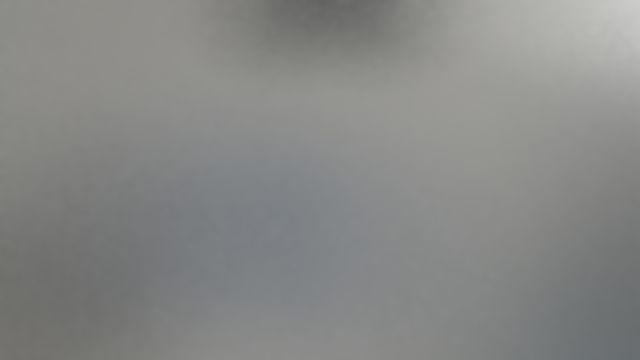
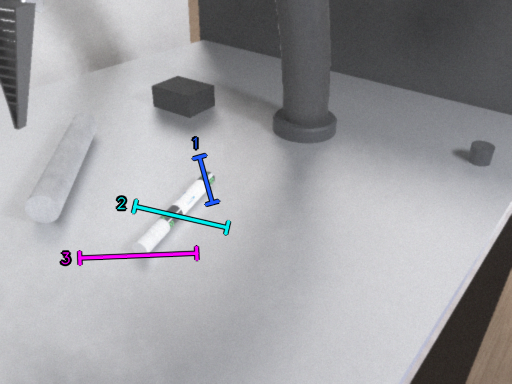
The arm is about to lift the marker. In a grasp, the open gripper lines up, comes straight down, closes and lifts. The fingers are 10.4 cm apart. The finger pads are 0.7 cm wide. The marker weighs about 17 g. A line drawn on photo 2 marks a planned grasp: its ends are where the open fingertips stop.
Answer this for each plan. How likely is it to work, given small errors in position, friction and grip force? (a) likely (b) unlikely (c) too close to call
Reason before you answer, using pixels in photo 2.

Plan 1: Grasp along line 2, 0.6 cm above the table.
Open fingertips: (134, 206) and (227, 227)
Way in: clear.
The fingers overlap it by 1.0 cm from their tips.
Width at the pads: 1.5 cm
Once gripped, the pads press on it head-on.
Weight: about 17 g
Center of mass: (178, 209), 0.8 cm horizontally from the middle of where it's gripped
The pads can hold that.
Answer: a
